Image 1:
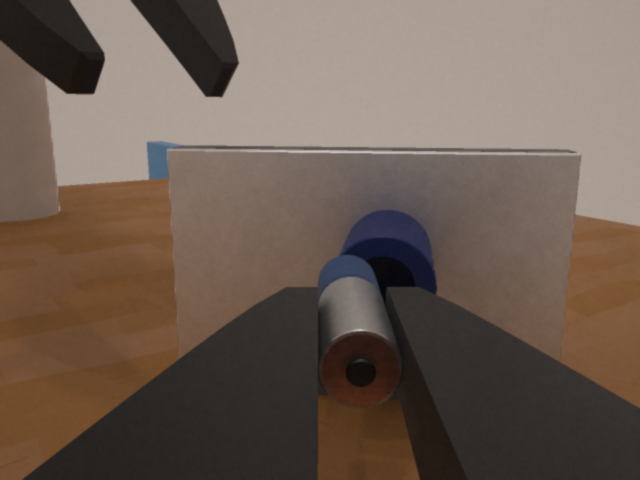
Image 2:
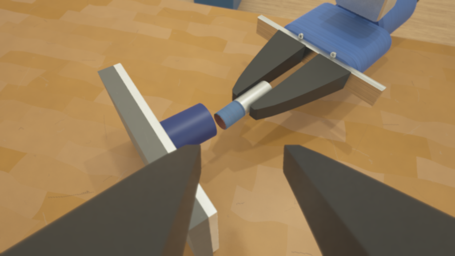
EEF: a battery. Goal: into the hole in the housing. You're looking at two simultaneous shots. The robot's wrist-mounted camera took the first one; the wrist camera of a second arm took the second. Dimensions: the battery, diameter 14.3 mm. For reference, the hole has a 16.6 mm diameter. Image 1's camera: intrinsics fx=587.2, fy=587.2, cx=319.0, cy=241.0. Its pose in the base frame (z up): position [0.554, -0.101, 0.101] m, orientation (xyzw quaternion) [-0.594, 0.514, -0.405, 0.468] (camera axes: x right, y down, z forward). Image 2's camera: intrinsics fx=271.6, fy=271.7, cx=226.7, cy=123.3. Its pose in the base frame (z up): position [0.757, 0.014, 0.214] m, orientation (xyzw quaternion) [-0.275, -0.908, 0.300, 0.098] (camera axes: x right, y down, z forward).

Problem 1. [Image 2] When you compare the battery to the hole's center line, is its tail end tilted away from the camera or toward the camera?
Away
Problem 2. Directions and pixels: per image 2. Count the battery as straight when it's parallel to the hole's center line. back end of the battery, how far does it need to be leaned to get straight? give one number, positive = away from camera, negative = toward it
-4°
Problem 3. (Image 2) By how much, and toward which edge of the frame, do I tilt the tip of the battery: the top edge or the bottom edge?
7° toward the top edge
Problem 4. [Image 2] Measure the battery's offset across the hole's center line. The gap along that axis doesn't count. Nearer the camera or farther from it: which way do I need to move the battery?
Farther from it.
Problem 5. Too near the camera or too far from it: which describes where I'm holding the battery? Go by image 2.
Too near the camera.
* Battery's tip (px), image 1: [346, 282]
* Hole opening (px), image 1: [382, 287]
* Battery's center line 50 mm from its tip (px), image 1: [360, 370]
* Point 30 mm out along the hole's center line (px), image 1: [377, 331]
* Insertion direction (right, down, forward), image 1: [0.14, -0.23, 0.96]
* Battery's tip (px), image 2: [219, 121]
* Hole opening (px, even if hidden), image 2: [207, 119]
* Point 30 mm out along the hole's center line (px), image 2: [240, 102]
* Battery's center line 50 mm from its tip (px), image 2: [266, 88]
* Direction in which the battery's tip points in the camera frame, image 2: [-0.74, 0.54, -0.40]
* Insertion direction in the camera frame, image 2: [-0.83, 0.44, -0.34]
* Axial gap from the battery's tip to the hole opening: 5.3 mm
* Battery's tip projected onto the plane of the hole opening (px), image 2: [213, 125]
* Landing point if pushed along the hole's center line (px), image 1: [348, 276]
